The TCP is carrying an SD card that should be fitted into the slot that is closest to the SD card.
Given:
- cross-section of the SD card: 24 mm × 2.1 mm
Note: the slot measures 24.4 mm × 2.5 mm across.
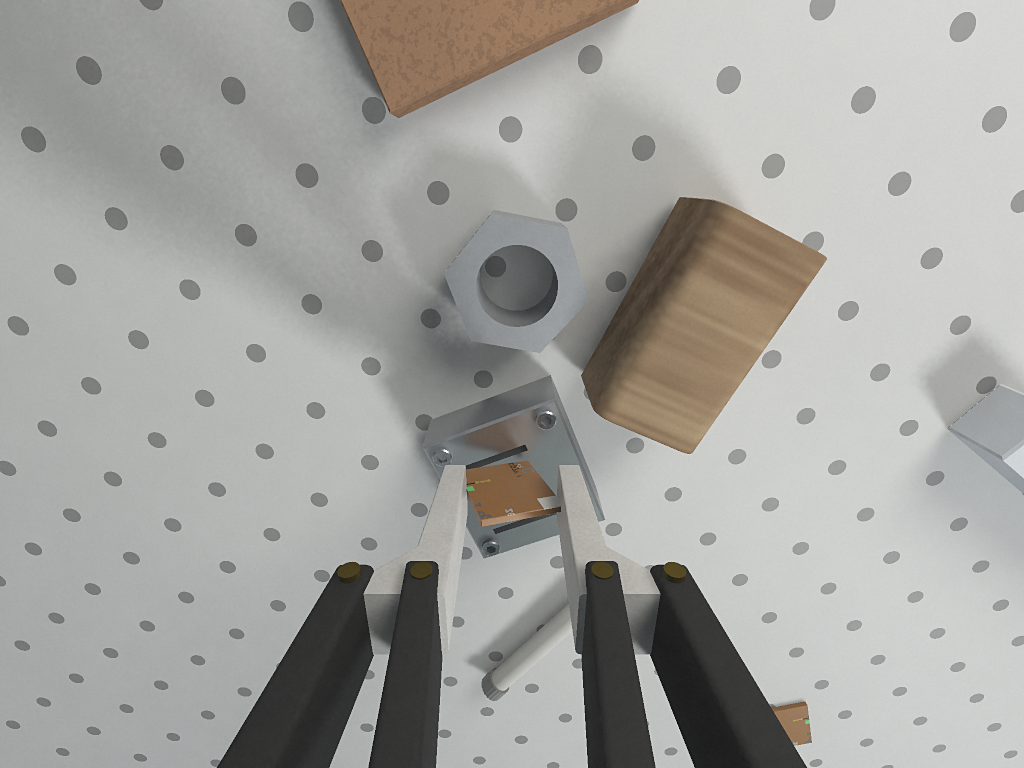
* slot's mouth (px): [493, 458]

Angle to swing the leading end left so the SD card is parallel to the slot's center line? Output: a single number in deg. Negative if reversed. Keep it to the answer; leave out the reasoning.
-16.6

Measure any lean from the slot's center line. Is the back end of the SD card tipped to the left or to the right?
right
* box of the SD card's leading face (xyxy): [458, 460, 527, 476]
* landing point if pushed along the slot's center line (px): [494, 459]
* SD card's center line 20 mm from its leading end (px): [510, 495]
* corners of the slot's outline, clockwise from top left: [460, 467], [525, 444], [528, 450], [463, 473]
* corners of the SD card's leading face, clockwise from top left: [458, 470], [527, 460], [527, 465], [458, 476]
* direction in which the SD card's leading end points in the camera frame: [-0.29, -0.25, 0.92]

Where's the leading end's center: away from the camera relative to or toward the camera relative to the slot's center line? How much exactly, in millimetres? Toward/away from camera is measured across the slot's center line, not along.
0.1 mm away

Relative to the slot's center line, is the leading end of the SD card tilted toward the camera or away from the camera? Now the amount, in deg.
8.7 degrees away

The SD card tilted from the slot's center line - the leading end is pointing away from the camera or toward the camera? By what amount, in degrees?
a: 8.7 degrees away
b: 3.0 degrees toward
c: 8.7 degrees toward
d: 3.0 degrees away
a
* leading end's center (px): [493, 467]

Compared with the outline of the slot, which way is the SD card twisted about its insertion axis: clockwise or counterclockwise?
It's twisted clockwise.

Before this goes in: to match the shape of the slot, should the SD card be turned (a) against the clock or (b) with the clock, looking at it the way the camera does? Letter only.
a
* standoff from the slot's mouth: 5.5 mm
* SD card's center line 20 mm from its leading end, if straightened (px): [491, 504]
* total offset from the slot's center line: 0.2 mm
